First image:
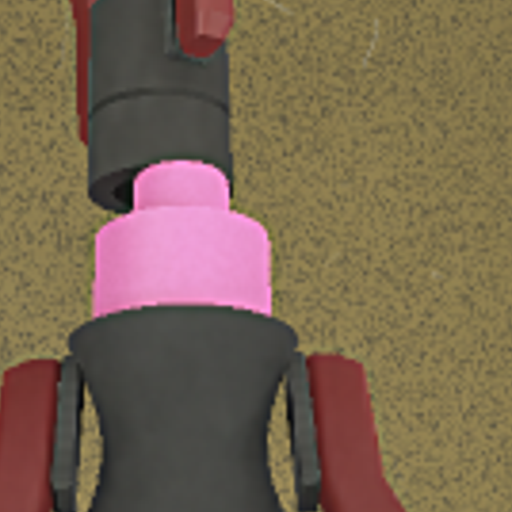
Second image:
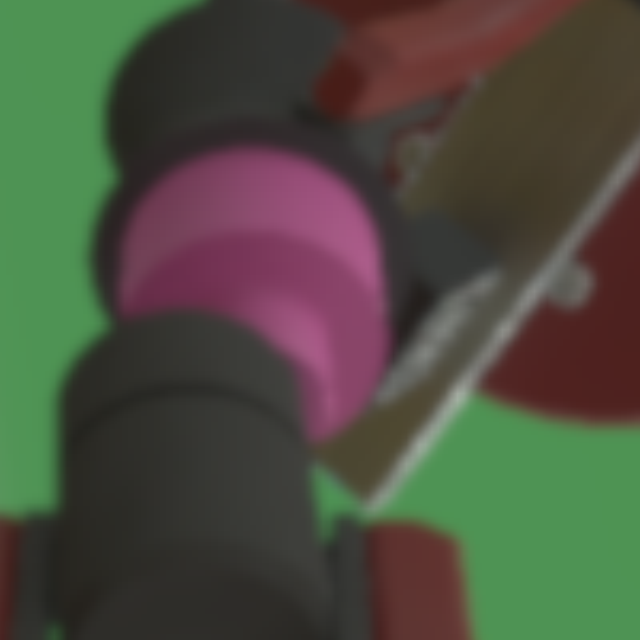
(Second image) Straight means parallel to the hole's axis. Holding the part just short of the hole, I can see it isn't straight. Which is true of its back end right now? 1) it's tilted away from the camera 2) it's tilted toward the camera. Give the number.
1

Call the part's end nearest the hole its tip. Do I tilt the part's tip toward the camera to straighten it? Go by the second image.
No.

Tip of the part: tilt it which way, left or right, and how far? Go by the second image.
3° to the right

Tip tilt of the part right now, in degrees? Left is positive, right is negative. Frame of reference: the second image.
+3°

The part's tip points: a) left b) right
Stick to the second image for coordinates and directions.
a

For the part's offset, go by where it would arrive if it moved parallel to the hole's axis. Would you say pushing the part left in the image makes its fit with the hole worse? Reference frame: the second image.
No
